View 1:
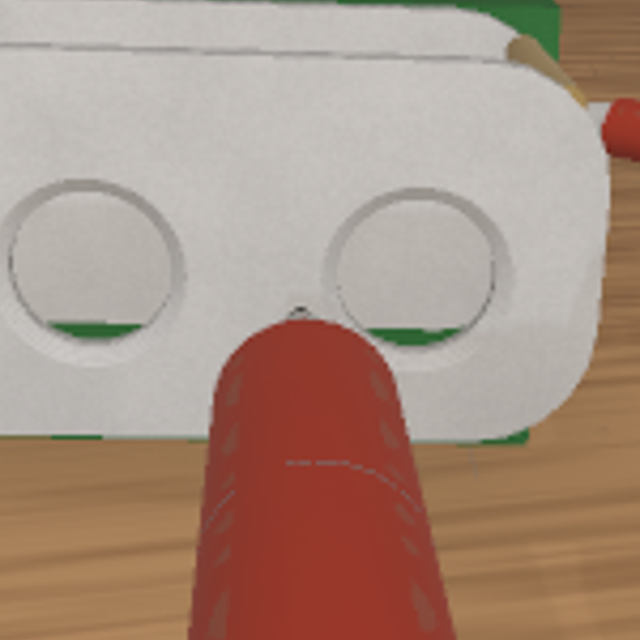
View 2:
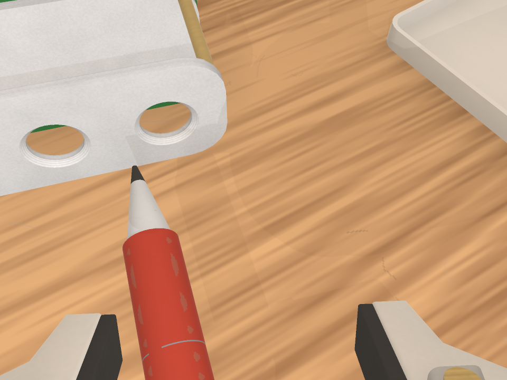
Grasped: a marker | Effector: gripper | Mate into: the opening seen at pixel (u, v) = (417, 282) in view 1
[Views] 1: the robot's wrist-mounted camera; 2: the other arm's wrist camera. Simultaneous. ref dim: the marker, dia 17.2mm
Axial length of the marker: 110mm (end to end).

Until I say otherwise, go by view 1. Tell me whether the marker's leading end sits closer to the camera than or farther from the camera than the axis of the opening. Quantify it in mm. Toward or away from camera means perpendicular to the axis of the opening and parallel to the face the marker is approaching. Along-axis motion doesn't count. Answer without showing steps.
3.1 mm closer

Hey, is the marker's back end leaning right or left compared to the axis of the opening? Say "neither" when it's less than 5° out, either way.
neither

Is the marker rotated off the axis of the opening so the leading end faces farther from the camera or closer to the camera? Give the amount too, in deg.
2° farther

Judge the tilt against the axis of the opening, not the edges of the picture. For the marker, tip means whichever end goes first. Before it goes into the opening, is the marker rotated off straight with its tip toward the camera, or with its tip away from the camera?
It's rotated with its tip away from the camera.
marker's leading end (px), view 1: (300, 314)
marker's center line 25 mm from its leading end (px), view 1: (304, 386)
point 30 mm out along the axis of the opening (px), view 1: (437, 368)
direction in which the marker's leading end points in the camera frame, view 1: [-0.07, -0.35, 0.94]
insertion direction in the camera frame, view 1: [-0.05, -0.38, 0.92]
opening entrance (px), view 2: (167, 124)
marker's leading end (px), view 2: (134, 166)
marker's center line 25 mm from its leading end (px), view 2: (147, 227)
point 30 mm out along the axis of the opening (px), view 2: (183, 191)
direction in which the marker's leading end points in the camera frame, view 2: [-0.29, -0.79, 0.54]
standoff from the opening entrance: 16.7 mm
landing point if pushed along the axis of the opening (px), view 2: (127, 130)
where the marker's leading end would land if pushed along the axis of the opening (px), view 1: (300, 270)
